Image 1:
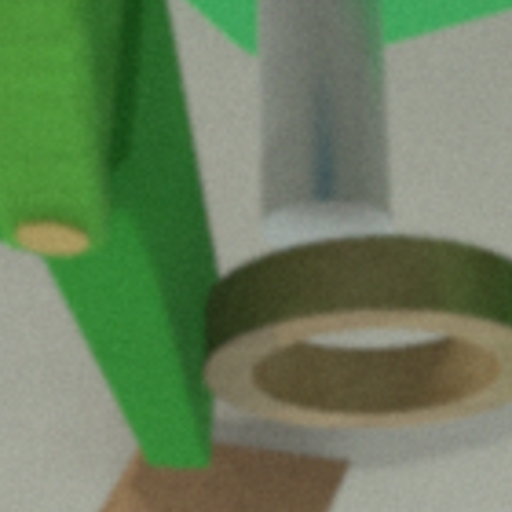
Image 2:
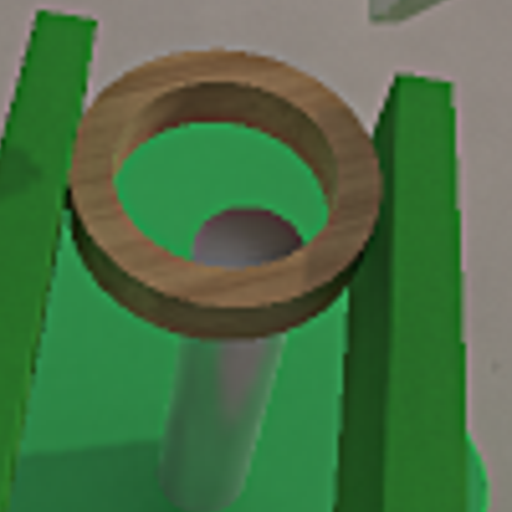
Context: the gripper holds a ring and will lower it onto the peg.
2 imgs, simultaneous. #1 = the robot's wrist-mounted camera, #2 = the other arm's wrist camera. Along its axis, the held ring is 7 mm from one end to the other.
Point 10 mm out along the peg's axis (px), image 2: (261, 202)
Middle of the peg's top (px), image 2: (250, 254)
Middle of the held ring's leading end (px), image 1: (373, 303)
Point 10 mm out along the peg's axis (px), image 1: (330, 326)
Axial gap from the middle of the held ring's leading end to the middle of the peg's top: 7.9 mm
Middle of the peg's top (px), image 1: (326, 228)
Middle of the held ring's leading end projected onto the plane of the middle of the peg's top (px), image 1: (370, 226)
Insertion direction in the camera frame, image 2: [-0.03, 0.64, 0.77]
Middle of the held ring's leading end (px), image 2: (219, 209)
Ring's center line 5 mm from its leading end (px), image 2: (224, 182)
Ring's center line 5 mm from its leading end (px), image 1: (375, 353)
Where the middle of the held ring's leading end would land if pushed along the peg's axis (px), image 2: (212, 250)

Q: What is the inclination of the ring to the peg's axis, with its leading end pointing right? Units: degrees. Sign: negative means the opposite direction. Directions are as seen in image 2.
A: 0

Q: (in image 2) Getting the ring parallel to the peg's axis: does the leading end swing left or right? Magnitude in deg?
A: 0 degrees

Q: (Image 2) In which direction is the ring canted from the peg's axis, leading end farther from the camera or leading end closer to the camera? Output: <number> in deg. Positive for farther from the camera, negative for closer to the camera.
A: 0

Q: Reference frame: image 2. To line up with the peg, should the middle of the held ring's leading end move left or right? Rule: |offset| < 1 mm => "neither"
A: Right

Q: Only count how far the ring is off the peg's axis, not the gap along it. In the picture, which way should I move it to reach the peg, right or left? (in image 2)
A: right
